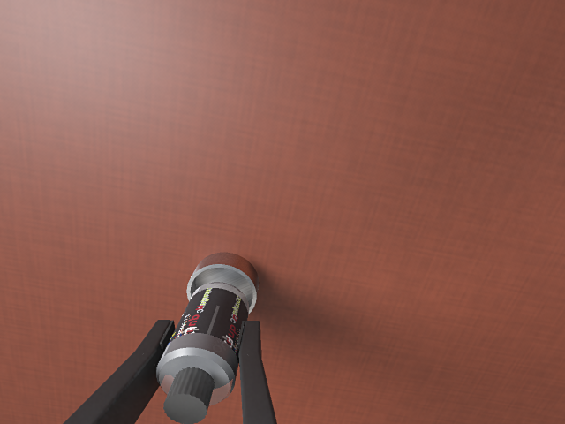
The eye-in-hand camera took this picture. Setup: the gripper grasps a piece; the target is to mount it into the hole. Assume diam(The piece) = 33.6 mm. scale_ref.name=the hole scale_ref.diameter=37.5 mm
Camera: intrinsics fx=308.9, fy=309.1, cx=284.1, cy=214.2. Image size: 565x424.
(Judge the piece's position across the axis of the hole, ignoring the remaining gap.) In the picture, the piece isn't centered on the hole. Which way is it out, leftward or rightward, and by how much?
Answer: Rightward, 1 mm

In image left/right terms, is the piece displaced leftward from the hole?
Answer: No
